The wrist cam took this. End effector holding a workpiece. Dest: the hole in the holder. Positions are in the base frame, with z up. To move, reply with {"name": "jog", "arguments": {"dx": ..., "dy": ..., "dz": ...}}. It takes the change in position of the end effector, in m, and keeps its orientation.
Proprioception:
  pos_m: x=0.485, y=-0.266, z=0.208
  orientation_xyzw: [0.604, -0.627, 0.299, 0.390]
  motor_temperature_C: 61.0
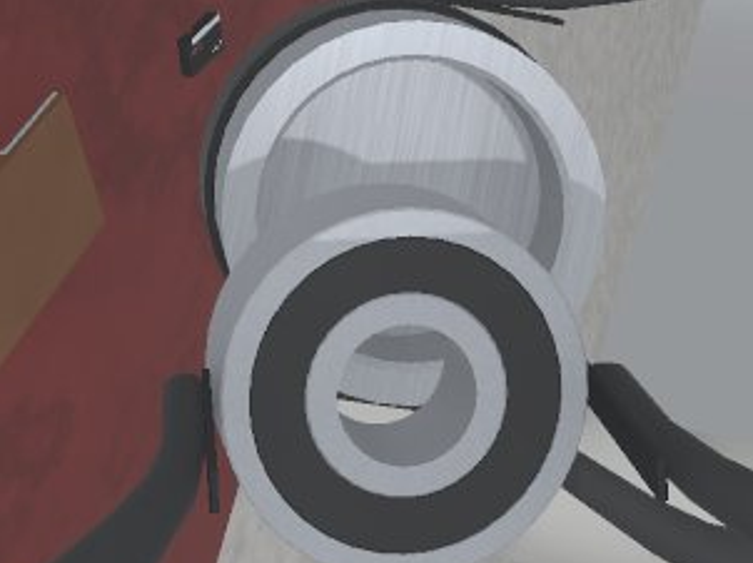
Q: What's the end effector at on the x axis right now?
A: 0.485 m

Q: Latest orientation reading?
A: [0.604, -0.627, 0.299, 0.390]

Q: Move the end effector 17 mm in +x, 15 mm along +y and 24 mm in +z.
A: {"name": "jog", "arguments": {"dx": 0.017, "dy": 0.015, "dz": 0.024}}
